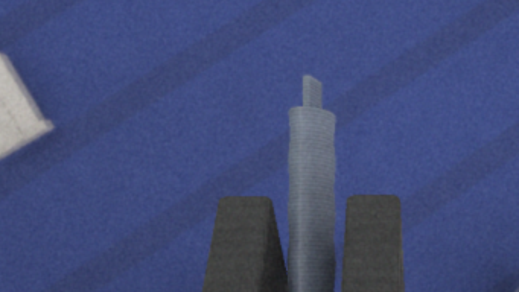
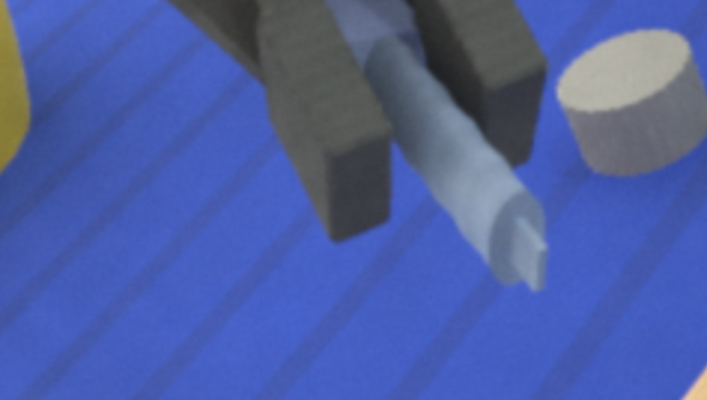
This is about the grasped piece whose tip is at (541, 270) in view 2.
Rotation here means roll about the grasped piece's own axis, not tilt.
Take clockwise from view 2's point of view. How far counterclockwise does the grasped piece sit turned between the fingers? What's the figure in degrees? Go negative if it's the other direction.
-14
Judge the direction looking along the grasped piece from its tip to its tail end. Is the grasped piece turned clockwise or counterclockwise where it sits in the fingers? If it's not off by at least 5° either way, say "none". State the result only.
clockwise
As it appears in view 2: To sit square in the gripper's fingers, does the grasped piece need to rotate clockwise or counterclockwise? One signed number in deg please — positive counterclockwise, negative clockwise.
14
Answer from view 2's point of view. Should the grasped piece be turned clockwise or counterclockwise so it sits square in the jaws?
counterclockwise
